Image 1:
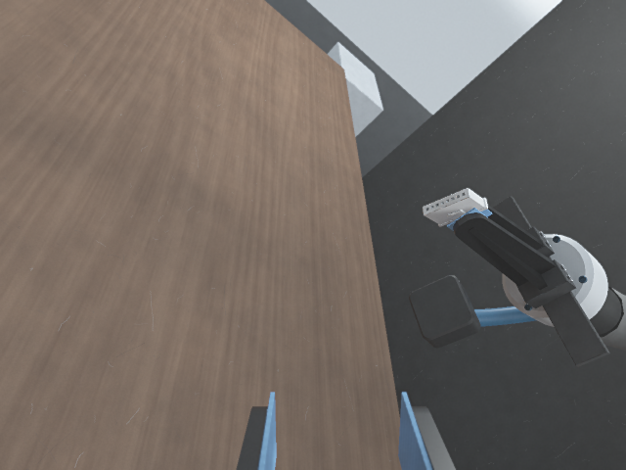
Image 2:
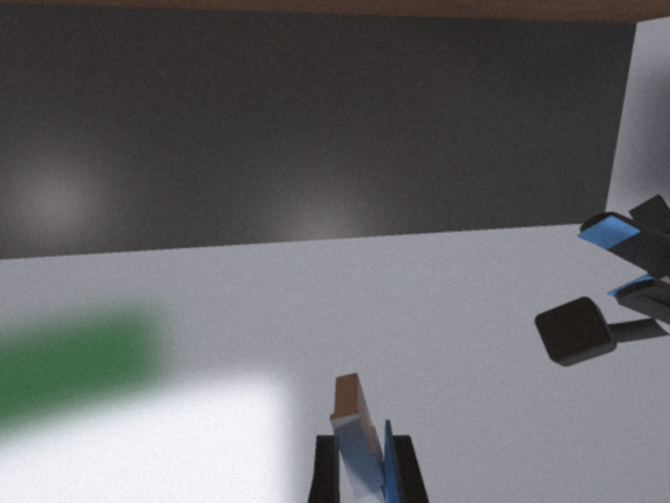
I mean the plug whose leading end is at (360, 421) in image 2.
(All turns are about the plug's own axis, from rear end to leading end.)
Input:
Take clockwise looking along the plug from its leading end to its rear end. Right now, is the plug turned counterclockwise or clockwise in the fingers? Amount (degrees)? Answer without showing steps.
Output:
Clockwise, 15.7°
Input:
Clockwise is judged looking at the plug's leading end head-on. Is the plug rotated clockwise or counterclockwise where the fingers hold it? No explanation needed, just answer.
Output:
Clockwise
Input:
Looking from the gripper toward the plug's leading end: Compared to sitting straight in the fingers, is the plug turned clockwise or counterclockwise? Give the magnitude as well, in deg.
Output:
Counterclockwise, 15.7°
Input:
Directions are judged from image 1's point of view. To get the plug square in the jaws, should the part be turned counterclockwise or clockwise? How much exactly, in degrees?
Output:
Counterclockwise, 15.7°
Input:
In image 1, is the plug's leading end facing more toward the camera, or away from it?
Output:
Toward
